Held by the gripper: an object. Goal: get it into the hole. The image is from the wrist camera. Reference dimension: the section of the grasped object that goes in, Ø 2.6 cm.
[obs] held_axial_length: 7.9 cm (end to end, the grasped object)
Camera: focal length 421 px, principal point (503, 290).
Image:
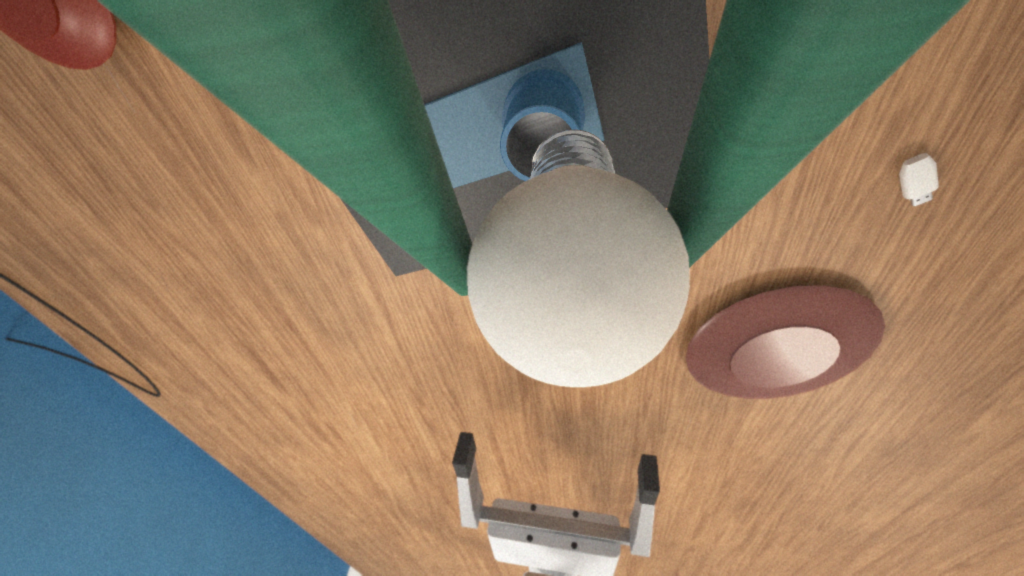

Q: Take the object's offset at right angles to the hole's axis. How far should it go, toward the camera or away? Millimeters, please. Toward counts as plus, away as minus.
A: -6.4 mm
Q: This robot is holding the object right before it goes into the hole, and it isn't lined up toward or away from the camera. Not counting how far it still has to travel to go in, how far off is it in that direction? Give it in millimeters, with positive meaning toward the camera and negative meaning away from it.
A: +6.4 mm
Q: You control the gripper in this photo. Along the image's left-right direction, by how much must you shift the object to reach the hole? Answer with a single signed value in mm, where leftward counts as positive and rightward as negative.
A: +10.9 mm
